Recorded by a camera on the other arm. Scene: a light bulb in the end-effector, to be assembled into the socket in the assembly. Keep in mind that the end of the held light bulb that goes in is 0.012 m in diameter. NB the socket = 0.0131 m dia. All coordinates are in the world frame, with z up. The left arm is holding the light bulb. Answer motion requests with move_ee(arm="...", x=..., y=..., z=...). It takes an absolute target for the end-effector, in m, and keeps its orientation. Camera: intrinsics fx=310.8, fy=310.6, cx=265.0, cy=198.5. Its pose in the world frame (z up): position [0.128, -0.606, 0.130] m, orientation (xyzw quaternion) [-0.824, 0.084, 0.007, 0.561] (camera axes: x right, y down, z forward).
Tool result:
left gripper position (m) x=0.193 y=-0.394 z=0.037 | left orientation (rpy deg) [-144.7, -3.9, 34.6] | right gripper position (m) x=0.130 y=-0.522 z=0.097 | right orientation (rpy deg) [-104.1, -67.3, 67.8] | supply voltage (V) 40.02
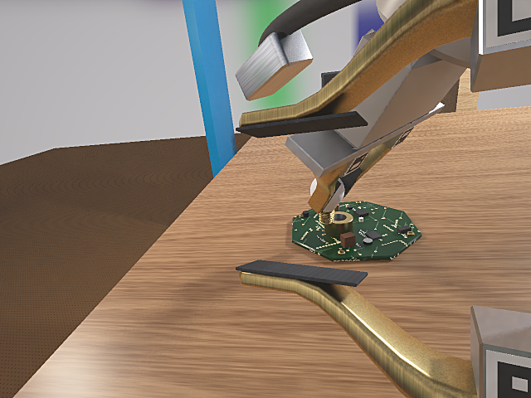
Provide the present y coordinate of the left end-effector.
-0.394 m
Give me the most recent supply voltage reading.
40.02 V
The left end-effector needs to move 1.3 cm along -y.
move_ee(arm="left", x=0.193, y=-0.407, z=0.037)
